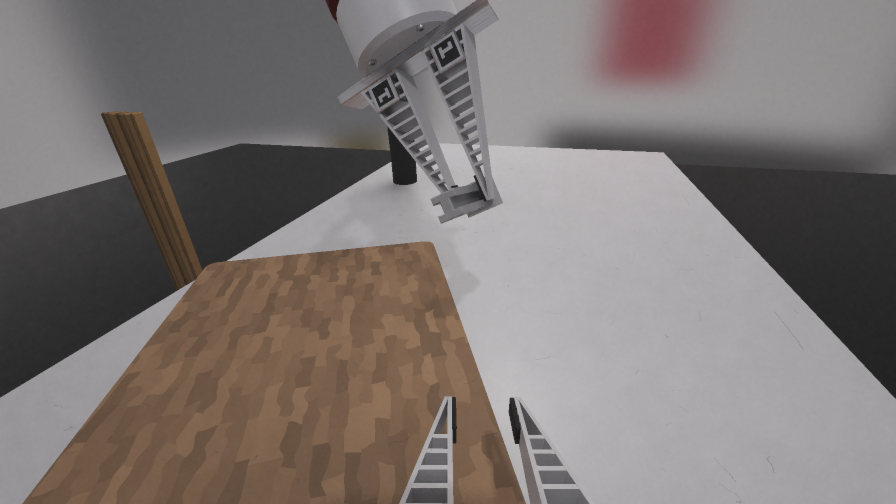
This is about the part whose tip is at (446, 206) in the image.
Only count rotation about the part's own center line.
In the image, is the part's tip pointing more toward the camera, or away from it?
Toward
